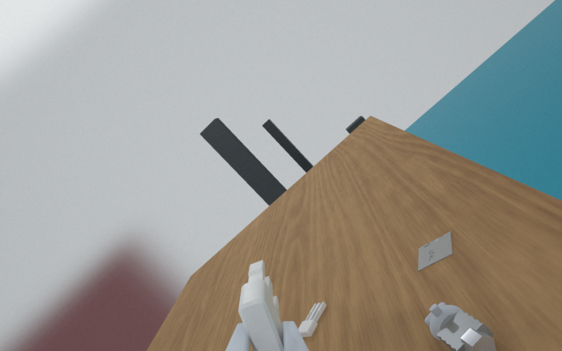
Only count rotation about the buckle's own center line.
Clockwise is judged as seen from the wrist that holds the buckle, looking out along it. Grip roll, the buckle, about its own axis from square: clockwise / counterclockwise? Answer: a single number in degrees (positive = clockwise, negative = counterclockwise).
-19

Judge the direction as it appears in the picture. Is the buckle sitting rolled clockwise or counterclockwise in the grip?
Counterclockwise

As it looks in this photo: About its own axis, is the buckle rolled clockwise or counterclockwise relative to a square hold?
Counterclockwise

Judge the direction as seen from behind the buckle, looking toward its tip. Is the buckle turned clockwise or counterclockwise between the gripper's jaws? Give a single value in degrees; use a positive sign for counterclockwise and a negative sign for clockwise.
19
